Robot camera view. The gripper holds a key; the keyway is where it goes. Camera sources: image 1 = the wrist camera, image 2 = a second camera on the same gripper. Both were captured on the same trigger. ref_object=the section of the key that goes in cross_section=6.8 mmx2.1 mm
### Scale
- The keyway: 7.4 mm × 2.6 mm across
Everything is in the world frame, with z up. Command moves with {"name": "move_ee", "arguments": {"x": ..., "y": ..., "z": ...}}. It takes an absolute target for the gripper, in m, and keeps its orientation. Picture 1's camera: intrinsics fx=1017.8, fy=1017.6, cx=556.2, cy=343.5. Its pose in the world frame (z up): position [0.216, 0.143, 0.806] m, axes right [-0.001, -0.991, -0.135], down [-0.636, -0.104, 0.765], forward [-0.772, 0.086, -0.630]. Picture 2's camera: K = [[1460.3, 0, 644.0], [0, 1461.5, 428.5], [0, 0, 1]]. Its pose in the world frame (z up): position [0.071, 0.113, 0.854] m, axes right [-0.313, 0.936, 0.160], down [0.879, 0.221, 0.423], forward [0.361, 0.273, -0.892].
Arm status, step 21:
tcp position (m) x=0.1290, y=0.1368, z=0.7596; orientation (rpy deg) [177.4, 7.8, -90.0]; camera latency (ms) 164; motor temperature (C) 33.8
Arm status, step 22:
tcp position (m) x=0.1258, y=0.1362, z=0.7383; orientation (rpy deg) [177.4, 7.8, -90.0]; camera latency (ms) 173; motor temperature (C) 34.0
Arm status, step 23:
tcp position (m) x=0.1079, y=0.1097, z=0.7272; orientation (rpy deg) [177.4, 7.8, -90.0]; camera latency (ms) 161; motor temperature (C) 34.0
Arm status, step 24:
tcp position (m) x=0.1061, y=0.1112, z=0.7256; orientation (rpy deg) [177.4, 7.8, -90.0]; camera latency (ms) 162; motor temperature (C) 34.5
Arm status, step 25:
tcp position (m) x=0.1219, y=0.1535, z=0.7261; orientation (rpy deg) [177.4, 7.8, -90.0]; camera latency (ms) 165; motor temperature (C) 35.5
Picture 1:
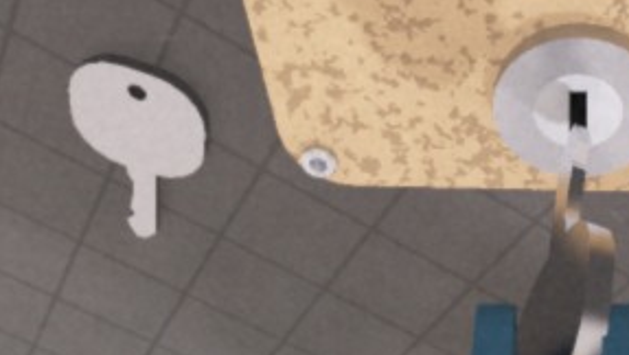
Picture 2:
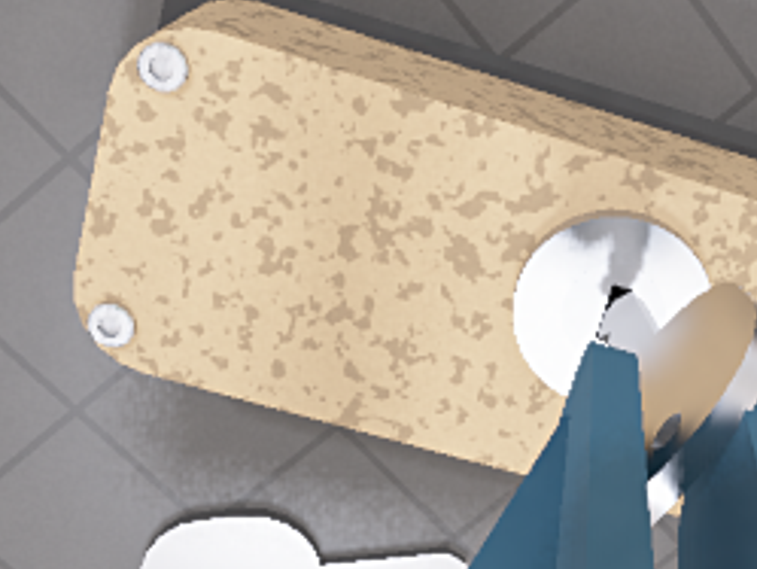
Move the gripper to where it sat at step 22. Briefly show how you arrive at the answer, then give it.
Now at x=0.1219, y=0.1535, z=0.7261
Move by x=0.0039, y=-0.0173, z=0.0122
x: 0.1219 + 0.0039 = 0.1258
y: 0.1535 - 0.0173 = 0.1362
z: 0.7261 + 0.0122 = 0.7383
Answer: {"name": "move_ee", "arguments": {"x": 0.1258, "y": 0.1362, "z": 0.7383}}
